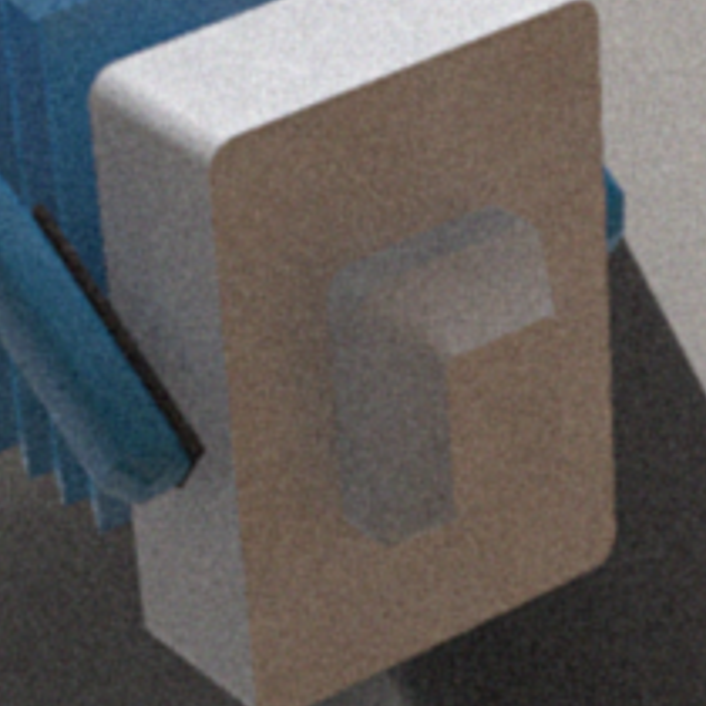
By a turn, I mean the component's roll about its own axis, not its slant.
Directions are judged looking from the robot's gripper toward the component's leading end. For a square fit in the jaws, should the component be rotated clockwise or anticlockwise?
Clockwise
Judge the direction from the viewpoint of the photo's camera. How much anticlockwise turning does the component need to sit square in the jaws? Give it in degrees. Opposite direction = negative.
+5
